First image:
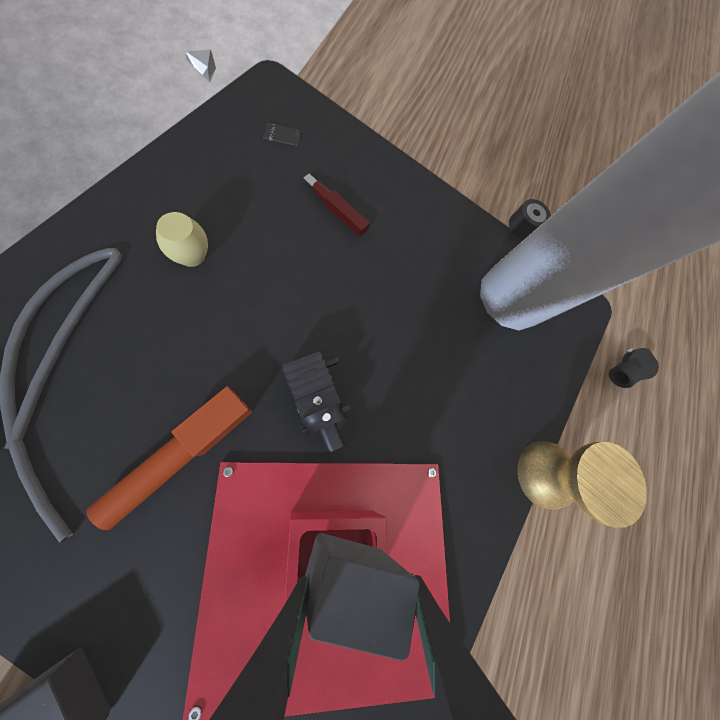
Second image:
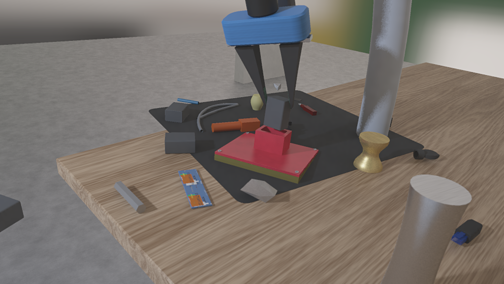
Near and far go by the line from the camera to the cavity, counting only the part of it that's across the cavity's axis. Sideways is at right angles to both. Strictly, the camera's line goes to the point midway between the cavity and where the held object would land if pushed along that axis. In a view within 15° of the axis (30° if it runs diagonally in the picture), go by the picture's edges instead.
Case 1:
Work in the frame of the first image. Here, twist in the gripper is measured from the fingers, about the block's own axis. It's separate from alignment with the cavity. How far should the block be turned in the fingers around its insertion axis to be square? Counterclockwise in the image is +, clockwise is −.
15°
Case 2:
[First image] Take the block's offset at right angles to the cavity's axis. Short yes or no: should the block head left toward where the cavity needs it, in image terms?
Yes
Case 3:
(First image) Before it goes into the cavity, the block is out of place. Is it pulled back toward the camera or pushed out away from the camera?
Pushed out
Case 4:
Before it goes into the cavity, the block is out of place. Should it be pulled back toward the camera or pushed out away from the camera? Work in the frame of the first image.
Pulled back
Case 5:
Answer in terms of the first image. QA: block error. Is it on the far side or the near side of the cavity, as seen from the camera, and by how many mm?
Far side, 2 mm
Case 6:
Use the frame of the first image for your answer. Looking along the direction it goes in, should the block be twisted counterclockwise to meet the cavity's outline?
Yes.
